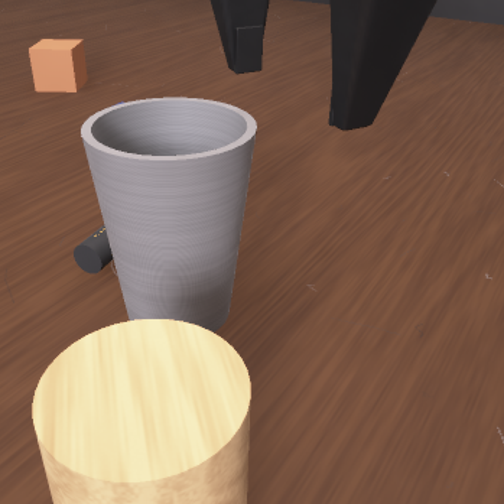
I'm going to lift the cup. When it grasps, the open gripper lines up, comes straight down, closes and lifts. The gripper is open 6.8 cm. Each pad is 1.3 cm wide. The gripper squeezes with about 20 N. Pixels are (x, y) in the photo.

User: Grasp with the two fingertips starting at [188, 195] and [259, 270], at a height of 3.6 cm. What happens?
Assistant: It's held firmly, and lifts cleanly.
